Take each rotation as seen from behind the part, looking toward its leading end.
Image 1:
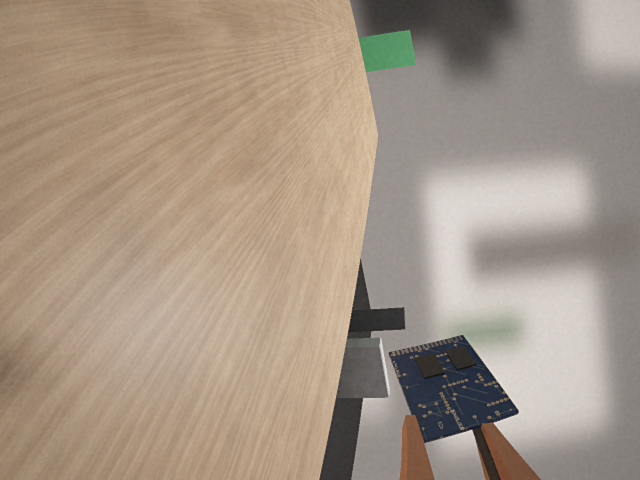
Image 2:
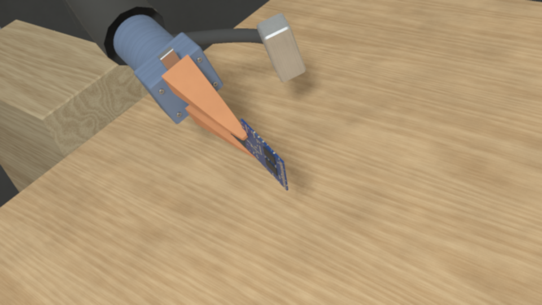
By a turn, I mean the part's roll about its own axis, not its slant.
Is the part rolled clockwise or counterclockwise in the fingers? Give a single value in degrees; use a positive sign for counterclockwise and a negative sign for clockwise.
12
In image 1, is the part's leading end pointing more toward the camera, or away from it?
away
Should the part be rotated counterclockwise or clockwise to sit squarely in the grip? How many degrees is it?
12° clockwise
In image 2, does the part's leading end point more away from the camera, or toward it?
toward
